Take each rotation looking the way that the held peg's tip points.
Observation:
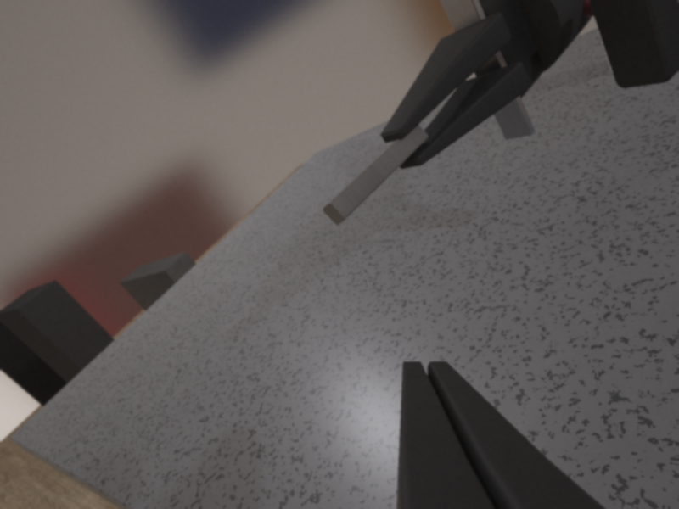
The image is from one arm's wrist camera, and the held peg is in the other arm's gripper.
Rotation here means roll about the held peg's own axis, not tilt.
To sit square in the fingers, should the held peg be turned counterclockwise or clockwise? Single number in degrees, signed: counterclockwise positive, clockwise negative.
20
